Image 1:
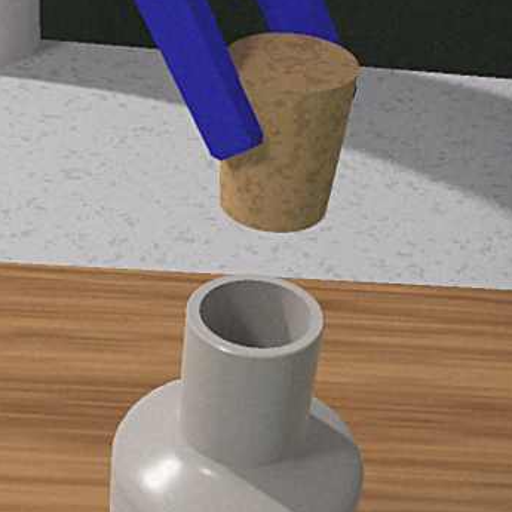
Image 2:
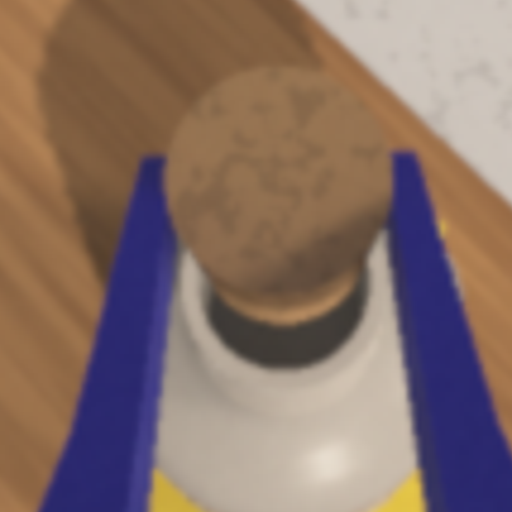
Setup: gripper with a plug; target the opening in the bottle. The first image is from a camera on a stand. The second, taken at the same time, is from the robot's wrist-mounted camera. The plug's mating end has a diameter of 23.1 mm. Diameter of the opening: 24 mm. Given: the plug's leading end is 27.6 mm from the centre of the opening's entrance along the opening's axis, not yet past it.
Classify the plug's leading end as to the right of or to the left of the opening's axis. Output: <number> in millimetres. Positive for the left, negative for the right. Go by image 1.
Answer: -0.7
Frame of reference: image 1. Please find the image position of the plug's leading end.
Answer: [272, 203]
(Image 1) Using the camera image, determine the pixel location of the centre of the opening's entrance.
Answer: [255, 312]
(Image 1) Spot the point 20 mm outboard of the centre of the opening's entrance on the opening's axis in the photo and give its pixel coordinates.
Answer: [265, 233]
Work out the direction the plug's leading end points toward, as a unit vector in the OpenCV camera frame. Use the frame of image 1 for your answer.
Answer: [-0.04, 0.79, 0.61]
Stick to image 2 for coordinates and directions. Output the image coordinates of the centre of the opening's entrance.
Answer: [284, 280]
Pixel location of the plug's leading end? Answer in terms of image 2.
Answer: [282, 233]
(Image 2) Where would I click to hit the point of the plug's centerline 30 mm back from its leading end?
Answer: [279, 177]
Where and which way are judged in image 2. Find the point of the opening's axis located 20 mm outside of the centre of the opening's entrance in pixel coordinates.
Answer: [283, 252]
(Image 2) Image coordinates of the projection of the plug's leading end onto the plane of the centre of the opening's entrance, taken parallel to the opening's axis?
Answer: [284, 274]
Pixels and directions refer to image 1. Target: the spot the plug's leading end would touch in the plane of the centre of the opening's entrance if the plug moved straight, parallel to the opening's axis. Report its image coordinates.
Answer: [258, 314]
